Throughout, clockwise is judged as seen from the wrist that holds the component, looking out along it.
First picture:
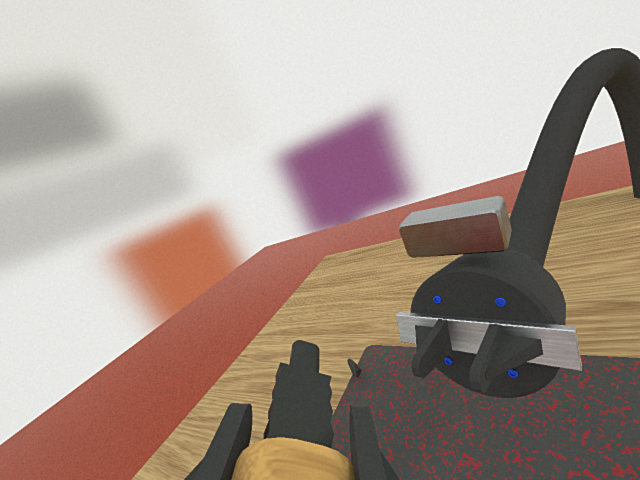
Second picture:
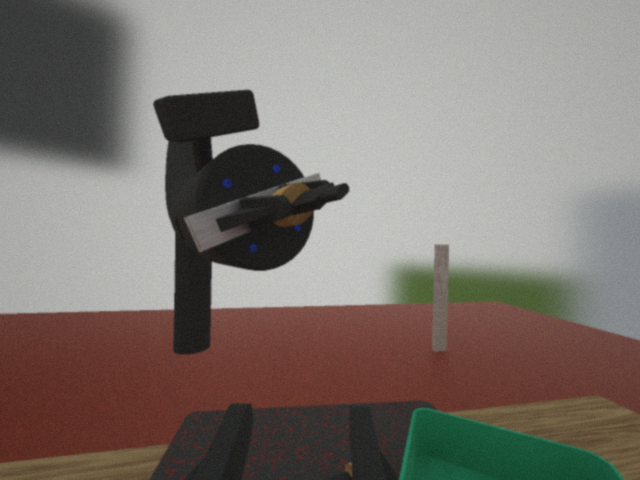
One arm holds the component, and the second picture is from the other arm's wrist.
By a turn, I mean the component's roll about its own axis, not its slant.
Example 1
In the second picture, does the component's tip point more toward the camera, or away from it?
toward

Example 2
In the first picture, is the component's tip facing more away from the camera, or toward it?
away

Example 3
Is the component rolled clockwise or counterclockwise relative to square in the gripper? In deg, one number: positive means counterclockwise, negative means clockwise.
-19

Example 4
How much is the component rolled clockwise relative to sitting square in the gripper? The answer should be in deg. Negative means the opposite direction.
19
